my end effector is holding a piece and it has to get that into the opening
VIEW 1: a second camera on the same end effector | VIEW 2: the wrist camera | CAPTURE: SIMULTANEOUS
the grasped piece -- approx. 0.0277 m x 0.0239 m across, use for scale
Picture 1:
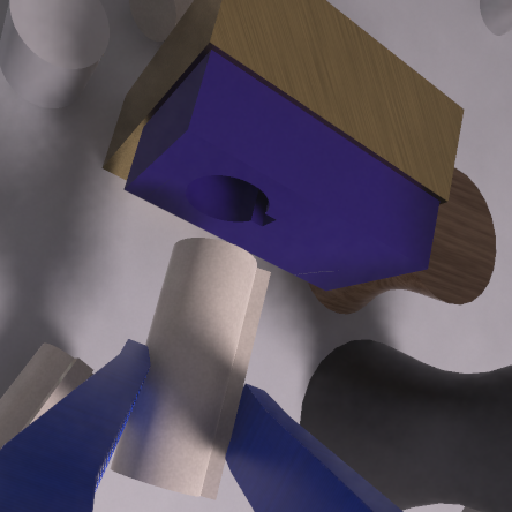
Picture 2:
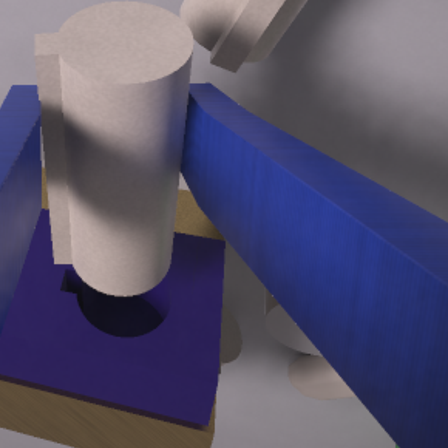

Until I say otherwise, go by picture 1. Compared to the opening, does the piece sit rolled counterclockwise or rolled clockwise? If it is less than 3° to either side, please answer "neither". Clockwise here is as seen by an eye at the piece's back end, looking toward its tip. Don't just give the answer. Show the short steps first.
Across its tip, its midline runs from [167, 242] to [259, 273]
Matched to the opening, that would run from [172, 238] to [252, 276]
So it's rolled about 15° counterclockwise
=> counterclockwise
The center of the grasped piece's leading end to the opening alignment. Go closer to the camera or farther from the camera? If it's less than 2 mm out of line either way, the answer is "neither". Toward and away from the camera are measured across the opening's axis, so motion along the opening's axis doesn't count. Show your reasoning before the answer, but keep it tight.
Picture 1: tip at [214, 258], opening at [226, 200]
Picture 2: tip at [120, 250], opening at [123, 291]
Let g be the gap along the axis, d the offset away from picture 1's camera, and s the offset to the right in picture 1
s ≈ 0.9 mm
In picture 1 it looks 15.7 mm out along the axis: 0.87 g + 0.49 d = 15.7
In picture 2 it looks 9.3 mm out along the axis: 0.52 g + 0.8 d - 0.3 s = 9.3
Solving: g = 17.8 mm, d = 0.4 mm
=> neither
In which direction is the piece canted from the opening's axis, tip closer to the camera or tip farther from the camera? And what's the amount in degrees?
0°
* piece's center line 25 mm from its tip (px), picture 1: [191, 342]
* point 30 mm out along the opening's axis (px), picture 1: [200, 297]
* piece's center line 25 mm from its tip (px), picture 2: [121, 181]
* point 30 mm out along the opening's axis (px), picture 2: [125, 219]
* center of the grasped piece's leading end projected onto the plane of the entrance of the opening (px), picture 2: [119, 291]
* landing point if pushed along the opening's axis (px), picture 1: [229, 201]
